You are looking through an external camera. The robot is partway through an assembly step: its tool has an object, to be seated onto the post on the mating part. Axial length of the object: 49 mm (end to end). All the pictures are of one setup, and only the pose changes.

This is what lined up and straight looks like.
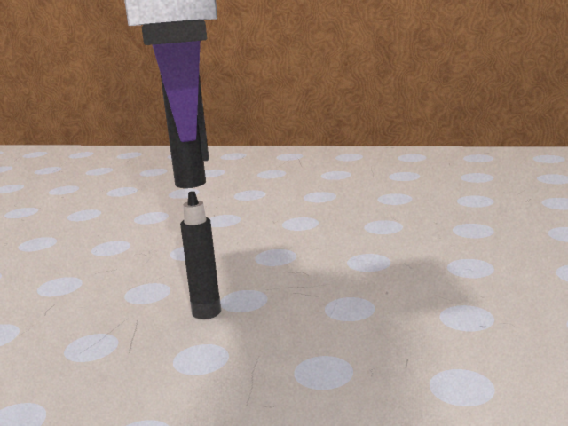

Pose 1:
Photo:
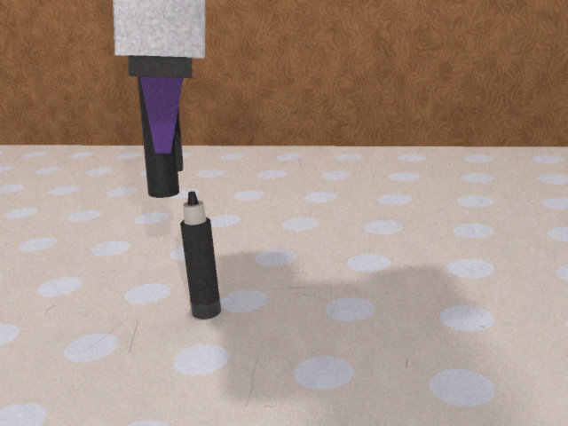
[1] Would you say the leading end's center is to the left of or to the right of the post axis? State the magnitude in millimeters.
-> left, 12 mm
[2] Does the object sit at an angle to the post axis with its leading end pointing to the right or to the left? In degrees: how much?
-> left, 3°
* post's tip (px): (191,192)
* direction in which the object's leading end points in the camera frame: [0.03, 0.95, 0.30]
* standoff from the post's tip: 1 mm

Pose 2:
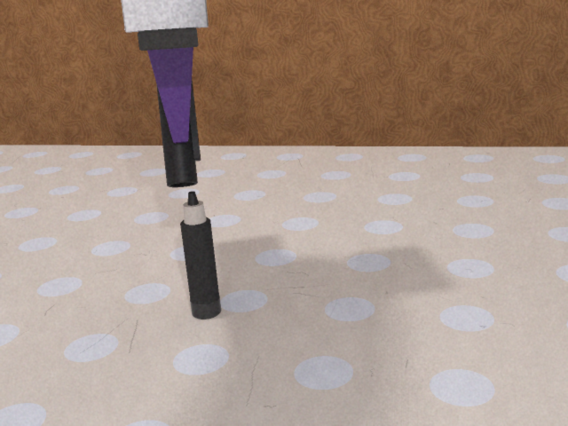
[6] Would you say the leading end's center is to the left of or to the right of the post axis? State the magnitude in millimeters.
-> left, 4 mm
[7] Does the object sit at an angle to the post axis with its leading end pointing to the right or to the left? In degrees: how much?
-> left, 1°
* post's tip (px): (191,192)
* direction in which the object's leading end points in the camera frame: [0.12, 0.99, -0.10]
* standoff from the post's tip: 3 mm
